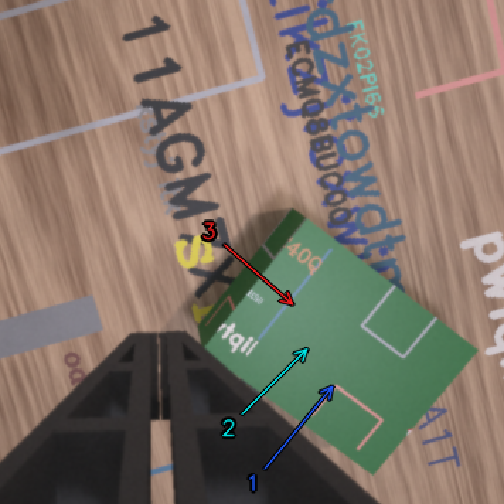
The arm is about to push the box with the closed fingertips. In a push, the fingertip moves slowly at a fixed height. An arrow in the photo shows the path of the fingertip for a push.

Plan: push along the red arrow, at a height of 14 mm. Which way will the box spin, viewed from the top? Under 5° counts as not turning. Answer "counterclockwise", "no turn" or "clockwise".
no turn
